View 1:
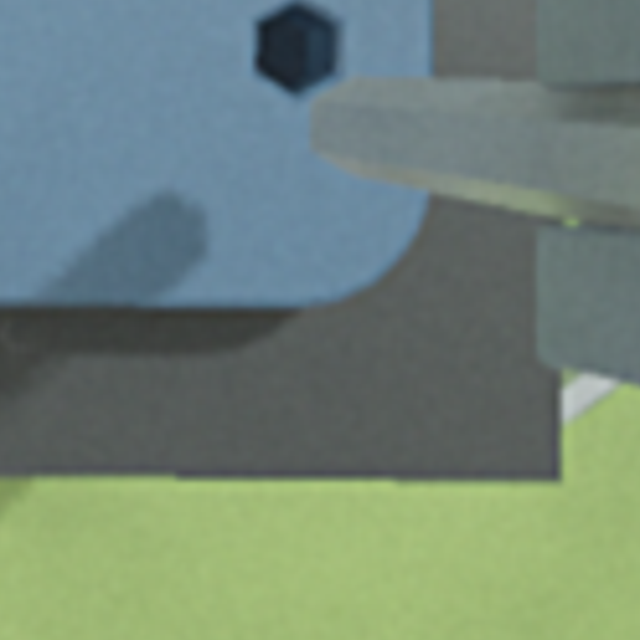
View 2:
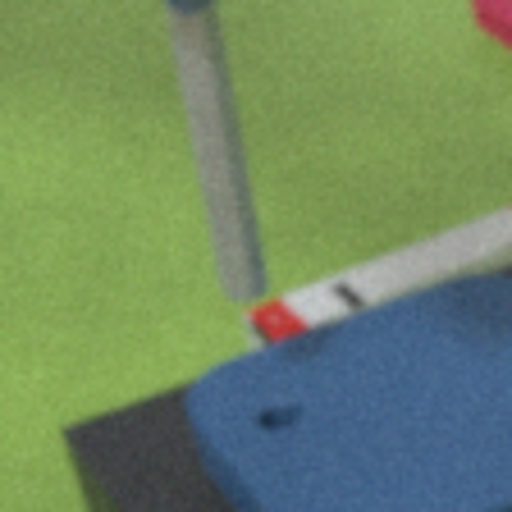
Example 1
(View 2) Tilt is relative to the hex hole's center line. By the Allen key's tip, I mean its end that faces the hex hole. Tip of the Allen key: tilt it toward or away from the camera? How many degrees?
Away, 3°
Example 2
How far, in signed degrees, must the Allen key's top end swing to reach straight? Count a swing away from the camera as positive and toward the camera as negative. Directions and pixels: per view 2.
-3°
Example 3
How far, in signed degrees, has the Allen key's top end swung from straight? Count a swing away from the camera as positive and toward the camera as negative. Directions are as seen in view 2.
+3°
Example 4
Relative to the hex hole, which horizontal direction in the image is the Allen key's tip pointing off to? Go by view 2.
Left
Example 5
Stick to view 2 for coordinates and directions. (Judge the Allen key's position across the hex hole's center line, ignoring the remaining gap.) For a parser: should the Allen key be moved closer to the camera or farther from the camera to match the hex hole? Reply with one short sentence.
It should be moved closer to the camera.
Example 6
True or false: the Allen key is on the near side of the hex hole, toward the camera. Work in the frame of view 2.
False
